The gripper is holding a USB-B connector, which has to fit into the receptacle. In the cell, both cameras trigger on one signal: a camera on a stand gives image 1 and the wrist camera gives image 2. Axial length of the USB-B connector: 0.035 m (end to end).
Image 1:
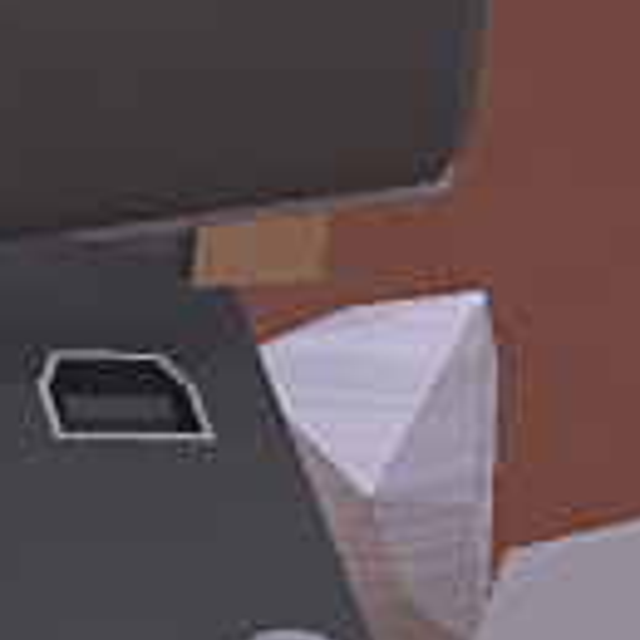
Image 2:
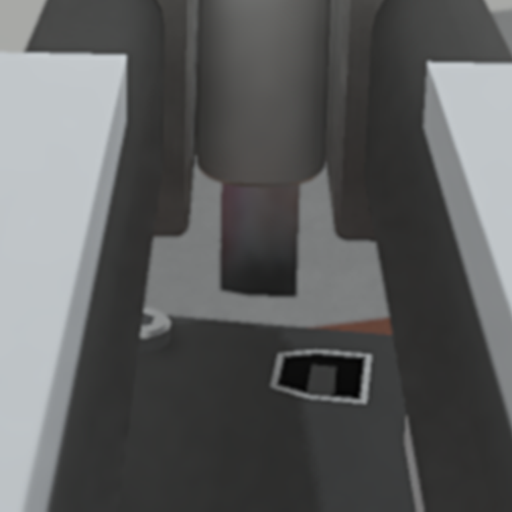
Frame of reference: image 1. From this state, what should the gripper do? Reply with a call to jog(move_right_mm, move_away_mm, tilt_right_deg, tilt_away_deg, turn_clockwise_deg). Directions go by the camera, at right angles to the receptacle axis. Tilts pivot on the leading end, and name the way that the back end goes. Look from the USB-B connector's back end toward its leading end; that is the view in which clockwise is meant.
jog(-4.9, -8.9, 1, -1, 8)
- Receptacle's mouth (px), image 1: (120, 396)
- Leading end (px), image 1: (231, 253)
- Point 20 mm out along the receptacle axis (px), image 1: (170, 105)
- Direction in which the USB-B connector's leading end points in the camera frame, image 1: [-0.05, 0.86, 0.51]
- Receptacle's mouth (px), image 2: (321, 374)
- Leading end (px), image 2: (257, 279)
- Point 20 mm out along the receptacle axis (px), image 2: (331, 166)
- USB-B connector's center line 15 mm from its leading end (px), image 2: (261, 130)
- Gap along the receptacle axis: 5.4 mm
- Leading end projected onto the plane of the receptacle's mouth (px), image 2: (255, 332)
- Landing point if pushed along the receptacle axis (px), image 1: (217, 329)

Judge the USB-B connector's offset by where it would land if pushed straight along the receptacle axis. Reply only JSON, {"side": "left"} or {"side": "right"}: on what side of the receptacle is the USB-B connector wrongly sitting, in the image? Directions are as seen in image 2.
{"side": "left"}

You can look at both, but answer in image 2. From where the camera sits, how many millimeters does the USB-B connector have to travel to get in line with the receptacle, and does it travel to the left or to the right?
6.4 mm, to the right
